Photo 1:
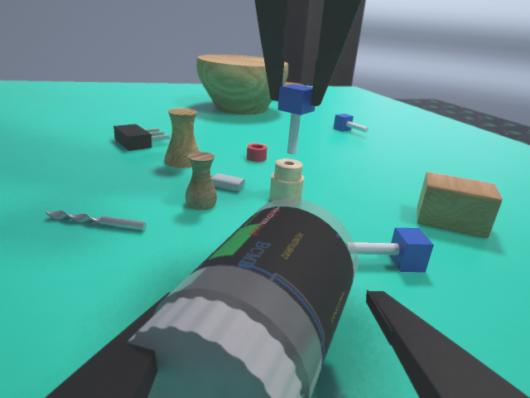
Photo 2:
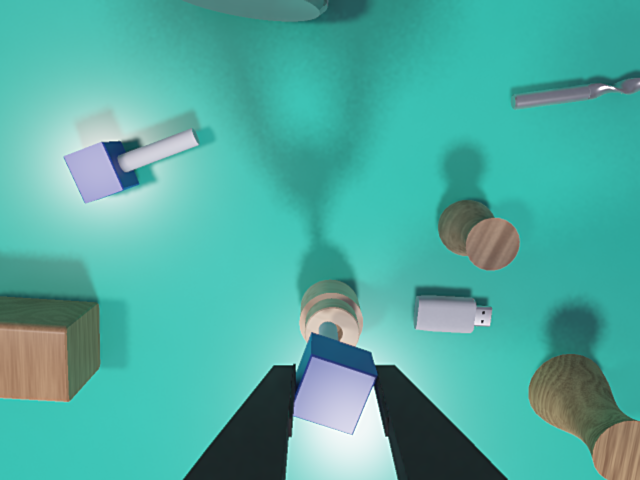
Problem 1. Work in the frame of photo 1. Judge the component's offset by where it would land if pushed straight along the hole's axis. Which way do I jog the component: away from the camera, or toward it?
away
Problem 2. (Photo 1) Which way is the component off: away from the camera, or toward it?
toward
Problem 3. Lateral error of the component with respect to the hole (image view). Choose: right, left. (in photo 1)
Right
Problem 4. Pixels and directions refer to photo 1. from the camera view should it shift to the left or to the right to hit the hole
to the left
